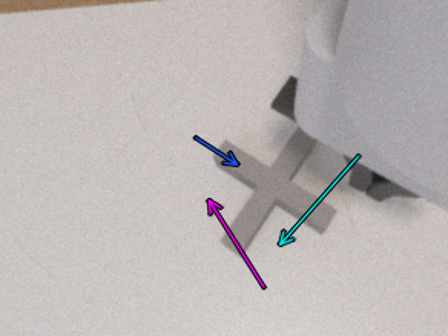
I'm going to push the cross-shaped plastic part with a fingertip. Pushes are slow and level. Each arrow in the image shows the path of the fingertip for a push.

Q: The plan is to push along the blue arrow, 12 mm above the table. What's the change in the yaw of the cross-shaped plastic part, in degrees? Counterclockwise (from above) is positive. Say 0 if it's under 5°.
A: 0
